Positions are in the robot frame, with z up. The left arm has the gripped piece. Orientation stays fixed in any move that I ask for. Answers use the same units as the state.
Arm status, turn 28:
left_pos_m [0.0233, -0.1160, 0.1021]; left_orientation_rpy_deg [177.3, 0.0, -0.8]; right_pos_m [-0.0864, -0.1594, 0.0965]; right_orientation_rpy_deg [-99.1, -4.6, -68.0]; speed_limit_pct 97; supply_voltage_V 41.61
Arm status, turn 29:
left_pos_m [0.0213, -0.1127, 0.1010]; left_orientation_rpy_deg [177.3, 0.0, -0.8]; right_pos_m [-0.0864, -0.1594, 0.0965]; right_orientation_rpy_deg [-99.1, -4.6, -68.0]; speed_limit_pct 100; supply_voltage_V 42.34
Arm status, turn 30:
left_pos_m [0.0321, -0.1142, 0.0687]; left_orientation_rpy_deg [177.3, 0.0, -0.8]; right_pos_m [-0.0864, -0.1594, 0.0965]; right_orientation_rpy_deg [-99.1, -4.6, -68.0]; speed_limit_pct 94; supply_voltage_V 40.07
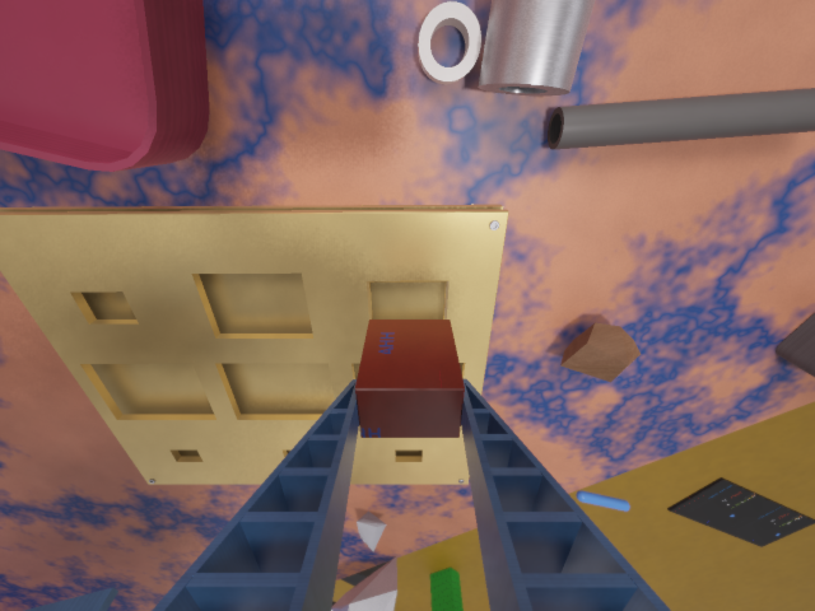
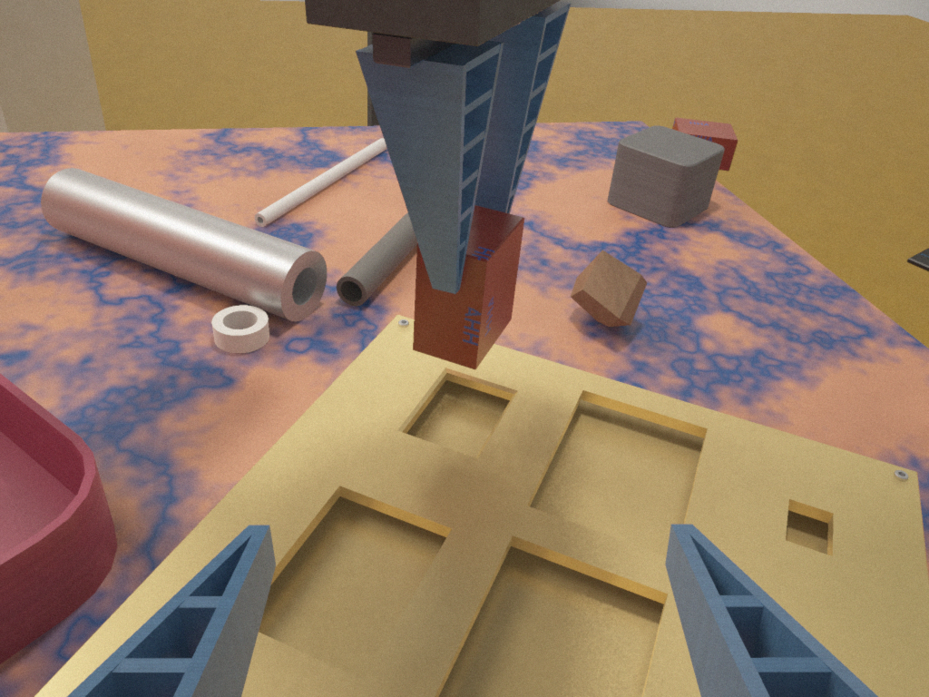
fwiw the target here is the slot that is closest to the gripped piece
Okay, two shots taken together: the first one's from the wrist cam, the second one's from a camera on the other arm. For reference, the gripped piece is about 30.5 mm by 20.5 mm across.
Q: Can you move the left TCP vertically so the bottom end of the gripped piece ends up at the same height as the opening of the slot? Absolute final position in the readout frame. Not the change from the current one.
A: [0.0321, -0.1142, 0.0394]
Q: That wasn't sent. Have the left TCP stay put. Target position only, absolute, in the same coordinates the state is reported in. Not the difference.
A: [0.0321, -0.1142, 0.0687]
